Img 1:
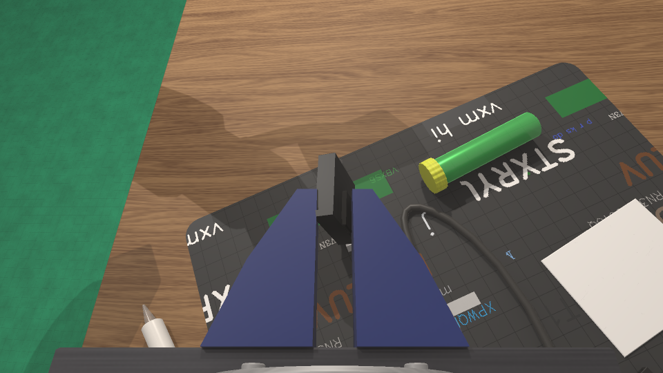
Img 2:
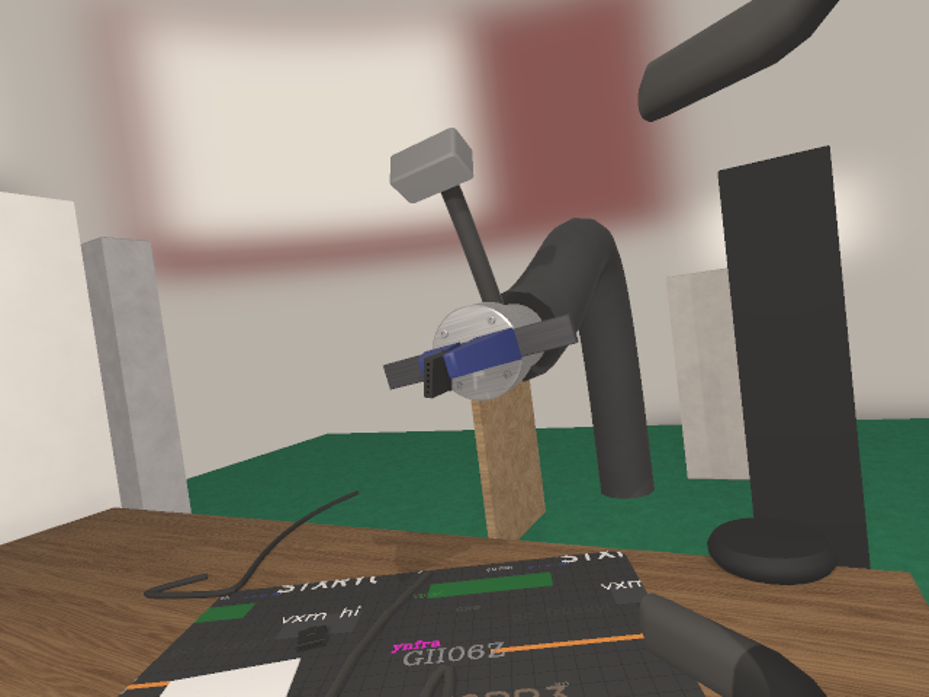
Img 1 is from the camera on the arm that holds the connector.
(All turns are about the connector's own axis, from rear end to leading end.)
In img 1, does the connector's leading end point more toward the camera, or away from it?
Away
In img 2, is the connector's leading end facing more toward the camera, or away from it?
Toward
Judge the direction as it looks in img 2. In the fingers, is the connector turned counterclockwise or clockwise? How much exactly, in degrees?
19.2° clockwise
